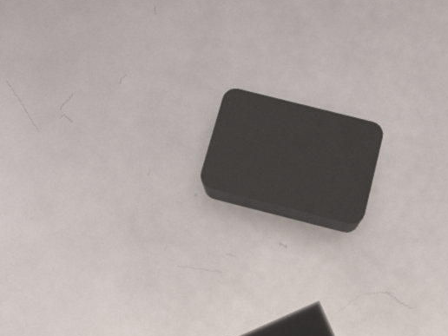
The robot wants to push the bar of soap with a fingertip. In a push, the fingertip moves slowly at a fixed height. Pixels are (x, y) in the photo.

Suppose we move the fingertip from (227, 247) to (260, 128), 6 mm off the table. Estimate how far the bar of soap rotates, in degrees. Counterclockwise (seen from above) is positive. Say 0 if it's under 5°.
-49
